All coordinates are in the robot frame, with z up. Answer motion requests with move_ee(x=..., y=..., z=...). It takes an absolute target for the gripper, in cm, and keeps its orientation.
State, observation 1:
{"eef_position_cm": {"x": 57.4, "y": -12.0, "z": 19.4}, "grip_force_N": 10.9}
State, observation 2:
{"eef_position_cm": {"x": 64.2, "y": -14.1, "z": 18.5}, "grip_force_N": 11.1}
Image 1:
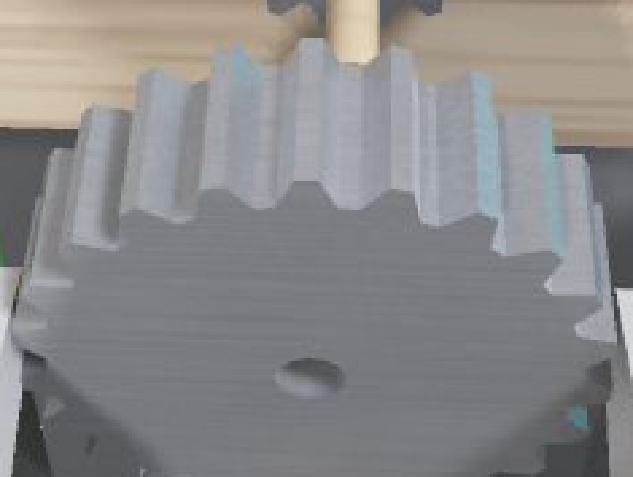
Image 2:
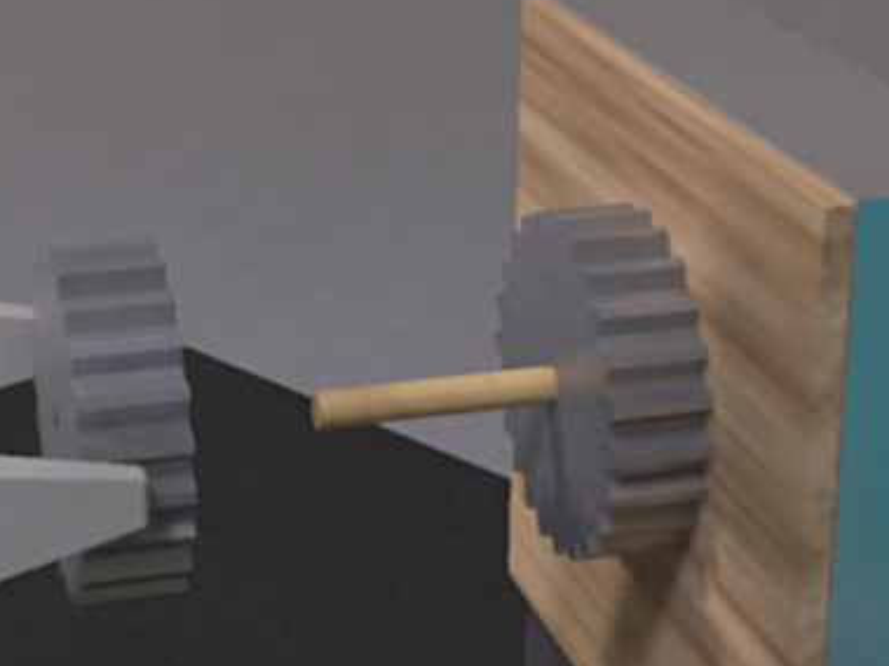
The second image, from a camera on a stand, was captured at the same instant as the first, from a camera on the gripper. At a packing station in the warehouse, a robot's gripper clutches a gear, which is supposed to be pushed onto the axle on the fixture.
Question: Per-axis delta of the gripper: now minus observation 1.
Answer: {"x": 6.8, "y": -2.1, "z": -0.9}

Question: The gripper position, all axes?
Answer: {"x": 64.2, "y": -14.1, "z": 18.5}

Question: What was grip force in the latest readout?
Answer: 11.1 N
